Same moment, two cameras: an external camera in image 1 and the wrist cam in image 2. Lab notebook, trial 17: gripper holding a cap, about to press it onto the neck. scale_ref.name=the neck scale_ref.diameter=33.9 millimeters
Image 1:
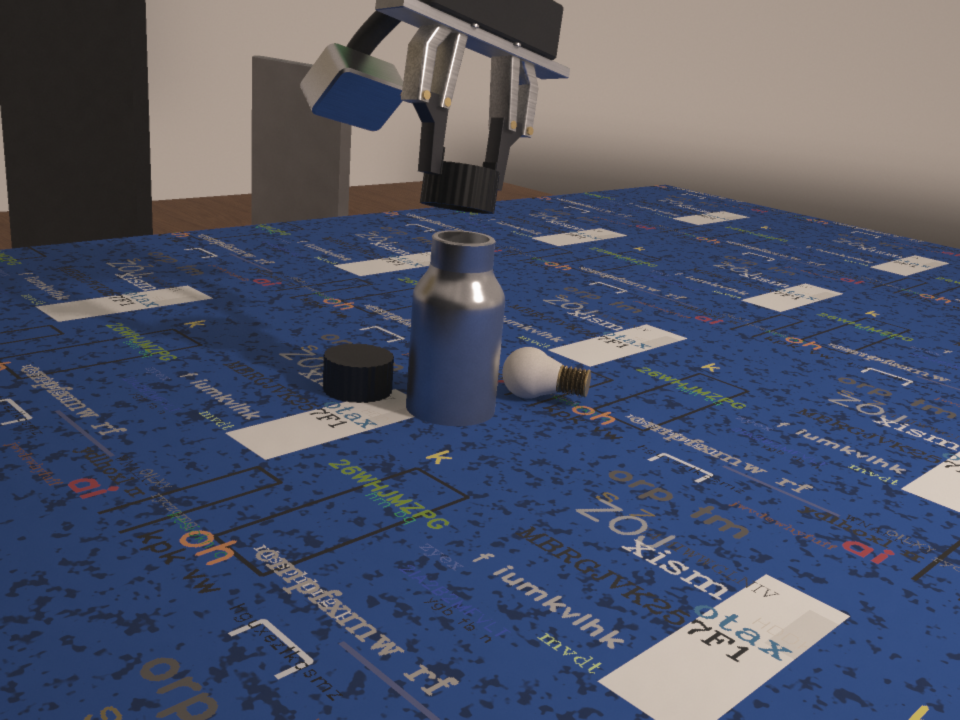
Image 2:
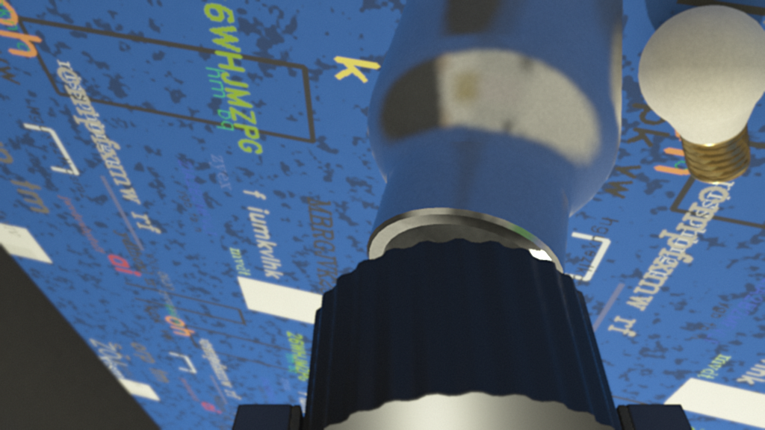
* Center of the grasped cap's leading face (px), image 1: x=457, y=208
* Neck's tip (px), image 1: x=463, y=237
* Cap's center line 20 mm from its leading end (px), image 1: x=462, y=170
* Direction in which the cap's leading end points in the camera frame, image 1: [-0.14, 0.99, 0.08]
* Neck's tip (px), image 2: x=460, y=274
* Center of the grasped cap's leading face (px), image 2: x=448, y=330
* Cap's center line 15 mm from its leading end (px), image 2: x=456, y=425
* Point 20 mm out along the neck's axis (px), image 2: x=439, y=382
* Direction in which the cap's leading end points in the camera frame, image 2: [0.01, -0.70, 0.71]
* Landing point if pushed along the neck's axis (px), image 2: x=464, y=252
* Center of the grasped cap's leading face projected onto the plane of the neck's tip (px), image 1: x=454, y=234

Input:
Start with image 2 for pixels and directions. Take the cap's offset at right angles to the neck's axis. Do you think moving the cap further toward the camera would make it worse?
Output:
Yes

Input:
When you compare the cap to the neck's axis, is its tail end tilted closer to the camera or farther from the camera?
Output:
Closer

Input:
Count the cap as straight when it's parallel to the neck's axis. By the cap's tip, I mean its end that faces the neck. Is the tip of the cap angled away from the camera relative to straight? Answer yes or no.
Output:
yes

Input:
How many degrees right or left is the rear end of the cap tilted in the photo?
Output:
13° right.

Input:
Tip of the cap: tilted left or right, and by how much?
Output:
Left by 13°

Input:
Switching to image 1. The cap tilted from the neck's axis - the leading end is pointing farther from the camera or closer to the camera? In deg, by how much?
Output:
Closer, 15°

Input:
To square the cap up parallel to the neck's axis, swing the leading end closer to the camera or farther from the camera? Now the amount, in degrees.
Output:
Farther, 15°
